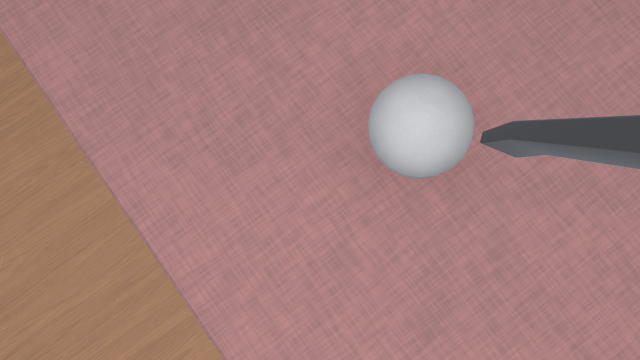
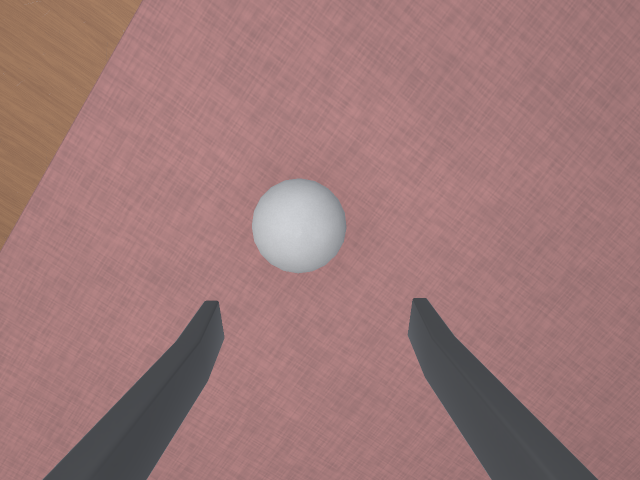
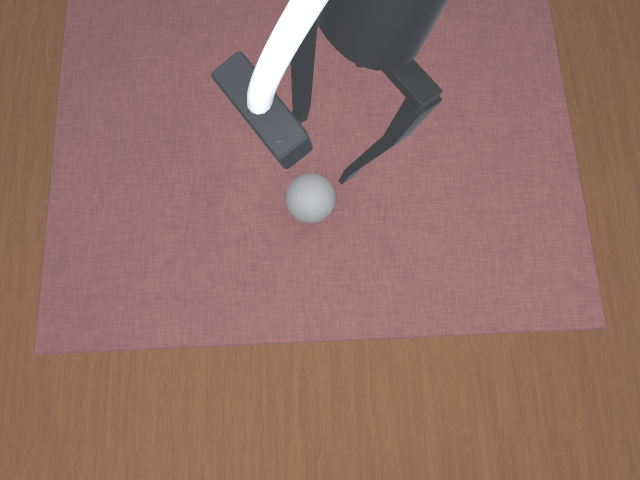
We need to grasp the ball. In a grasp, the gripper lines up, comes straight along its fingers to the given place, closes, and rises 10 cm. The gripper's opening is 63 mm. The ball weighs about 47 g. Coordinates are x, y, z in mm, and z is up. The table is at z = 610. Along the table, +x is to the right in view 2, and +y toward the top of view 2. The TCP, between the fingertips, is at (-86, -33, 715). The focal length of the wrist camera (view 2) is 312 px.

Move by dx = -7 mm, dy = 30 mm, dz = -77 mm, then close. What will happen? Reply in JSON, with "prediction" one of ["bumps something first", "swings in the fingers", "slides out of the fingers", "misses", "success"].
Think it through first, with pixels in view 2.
Open fingertips: (246, 213) and (358, 212)
Their height above the table: 28 mm
Way in: clear.
The fingers overlap it by 27 mm from their tips.
Width at the pads: 53 mm
Once gripped, the pads press on it head-on.
Weight: about 47 g
Center of mass: (299, 226)
The pads can hold that.
Answer: {"prediction": "success"}

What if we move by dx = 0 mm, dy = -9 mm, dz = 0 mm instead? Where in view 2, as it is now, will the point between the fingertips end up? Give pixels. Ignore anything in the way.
(316, 343)

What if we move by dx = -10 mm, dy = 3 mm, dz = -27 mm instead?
(293, 285)

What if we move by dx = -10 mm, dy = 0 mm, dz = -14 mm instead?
(291, 304)

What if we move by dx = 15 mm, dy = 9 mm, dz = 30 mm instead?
(381, 334)
